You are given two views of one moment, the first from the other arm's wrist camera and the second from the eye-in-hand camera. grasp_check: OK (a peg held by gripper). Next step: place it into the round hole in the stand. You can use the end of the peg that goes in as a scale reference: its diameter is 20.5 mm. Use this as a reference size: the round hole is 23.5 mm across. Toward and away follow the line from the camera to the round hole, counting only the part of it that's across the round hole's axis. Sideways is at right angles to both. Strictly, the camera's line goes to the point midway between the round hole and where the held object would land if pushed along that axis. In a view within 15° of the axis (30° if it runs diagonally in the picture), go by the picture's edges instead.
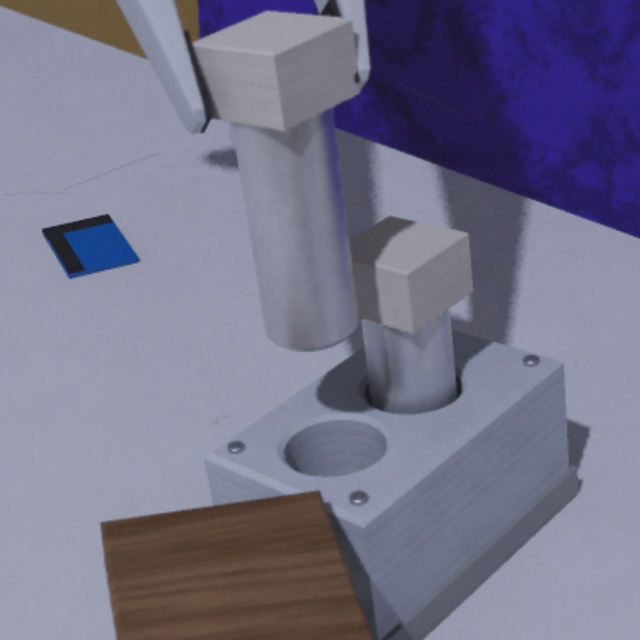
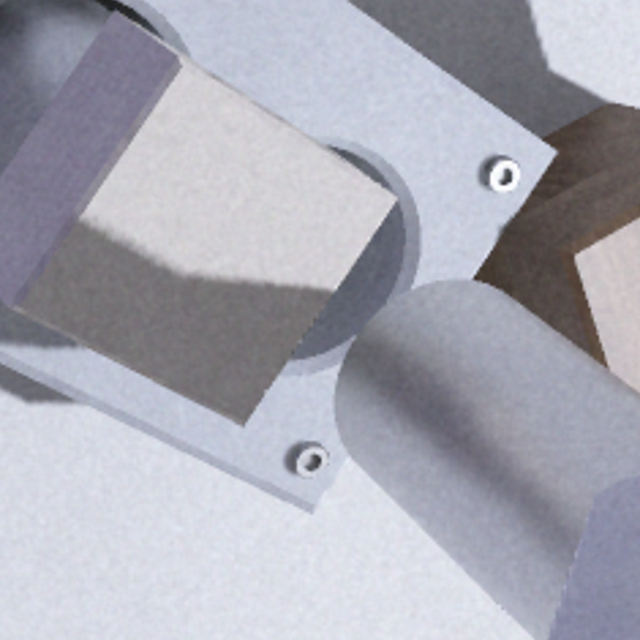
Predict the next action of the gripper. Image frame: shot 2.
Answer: It's lined up and straight, so guide it straight in.
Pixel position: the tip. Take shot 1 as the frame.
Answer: [312, 333]
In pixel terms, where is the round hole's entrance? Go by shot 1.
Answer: [334, 443]
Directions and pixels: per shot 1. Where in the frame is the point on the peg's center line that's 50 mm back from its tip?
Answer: [282, 116]
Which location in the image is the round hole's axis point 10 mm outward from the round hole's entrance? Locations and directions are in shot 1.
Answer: [329, 406]
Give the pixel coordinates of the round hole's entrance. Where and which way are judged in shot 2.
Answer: [304, 258]
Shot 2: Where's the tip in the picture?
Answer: [429, 376]
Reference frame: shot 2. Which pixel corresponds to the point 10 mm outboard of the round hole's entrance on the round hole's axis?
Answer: [345, 292]
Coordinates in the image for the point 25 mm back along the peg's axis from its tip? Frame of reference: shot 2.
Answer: [562, 490]
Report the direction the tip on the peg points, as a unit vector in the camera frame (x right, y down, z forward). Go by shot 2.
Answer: [-0.56, -0.35, 0.75]
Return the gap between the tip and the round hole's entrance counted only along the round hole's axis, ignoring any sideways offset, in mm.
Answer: 28.9 mm
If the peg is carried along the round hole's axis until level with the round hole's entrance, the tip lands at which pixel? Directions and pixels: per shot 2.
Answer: [304, 270]
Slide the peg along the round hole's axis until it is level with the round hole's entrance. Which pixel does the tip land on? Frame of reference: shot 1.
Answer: [328, 443]
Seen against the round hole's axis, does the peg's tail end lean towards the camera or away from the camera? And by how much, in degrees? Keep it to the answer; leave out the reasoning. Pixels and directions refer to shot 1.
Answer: 0 deg
